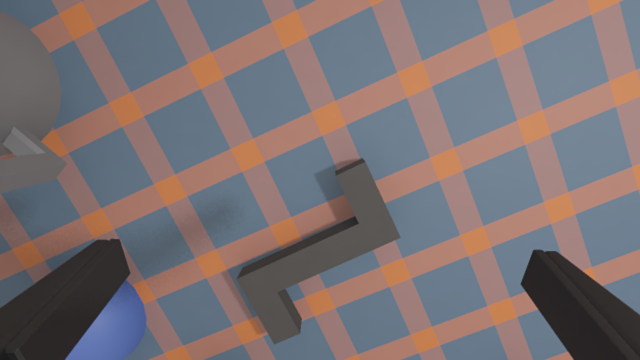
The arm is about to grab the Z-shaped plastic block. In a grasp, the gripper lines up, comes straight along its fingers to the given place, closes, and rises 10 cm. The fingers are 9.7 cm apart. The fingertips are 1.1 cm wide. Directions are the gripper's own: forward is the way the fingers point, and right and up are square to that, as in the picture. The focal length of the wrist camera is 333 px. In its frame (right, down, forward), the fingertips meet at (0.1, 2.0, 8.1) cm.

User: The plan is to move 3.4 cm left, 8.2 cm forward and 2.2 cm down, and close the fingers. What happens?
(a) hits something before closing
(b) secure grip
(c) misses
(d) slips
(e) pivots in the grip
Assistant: c

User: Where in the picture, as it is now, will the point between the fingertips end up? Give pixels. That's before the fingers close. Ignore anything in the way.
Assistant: (257, 182)
